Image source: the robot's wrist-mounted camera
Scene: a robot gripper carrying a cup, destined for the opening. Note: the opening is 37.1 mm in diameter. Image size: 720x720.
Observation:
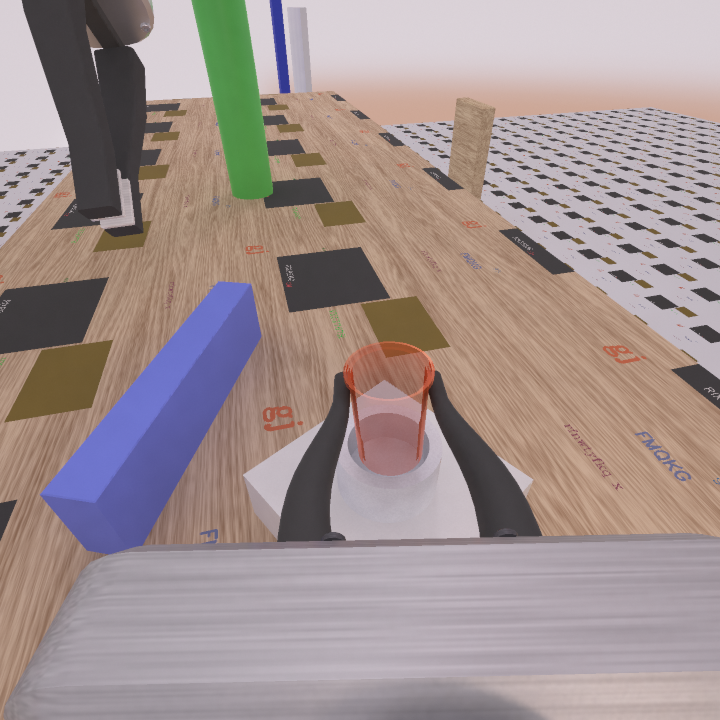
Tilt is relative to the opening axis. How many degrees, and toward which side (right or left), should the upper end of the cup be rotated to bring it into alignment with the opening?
2.6° to the right
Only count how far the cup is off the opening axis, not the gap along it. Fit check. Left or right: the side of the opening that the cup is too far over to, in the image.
Right
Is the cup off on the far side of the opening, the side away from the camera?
No
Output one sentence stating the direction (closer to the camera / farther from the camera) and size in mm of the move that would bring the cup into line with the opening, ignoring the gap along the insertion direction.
Move it 9 mm farther from the camera.
